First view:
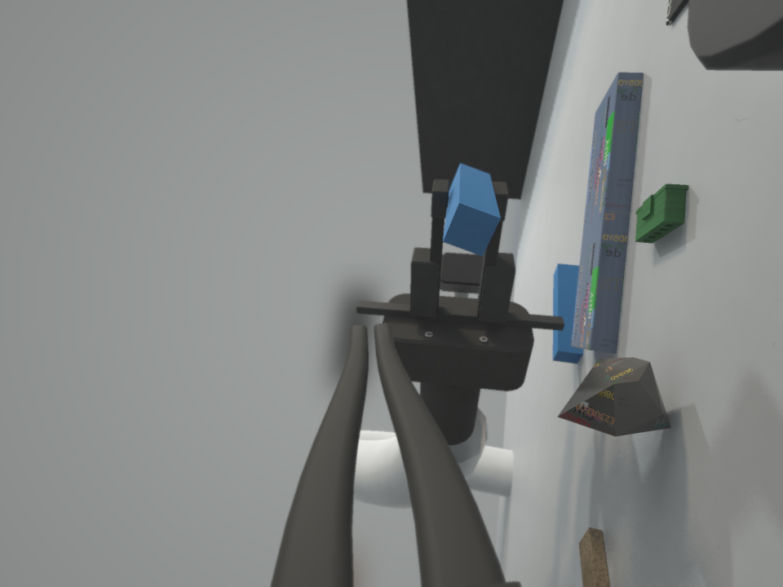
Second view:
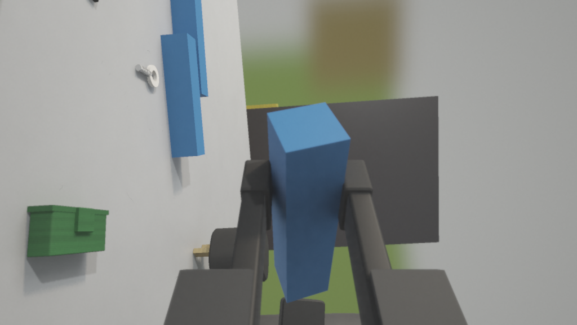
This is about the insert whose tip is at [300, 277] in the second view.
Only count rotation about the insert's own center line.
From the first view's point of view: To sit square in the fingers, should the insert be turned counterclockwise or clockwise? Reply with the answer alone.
Counterclockwise

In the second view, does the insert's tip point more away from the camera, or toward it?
Away

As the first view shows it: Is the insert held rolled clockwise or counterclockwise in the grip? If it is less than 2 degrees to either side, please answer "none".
Clockwise

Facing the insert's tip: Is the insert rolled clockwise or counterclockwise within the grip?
Clockwise
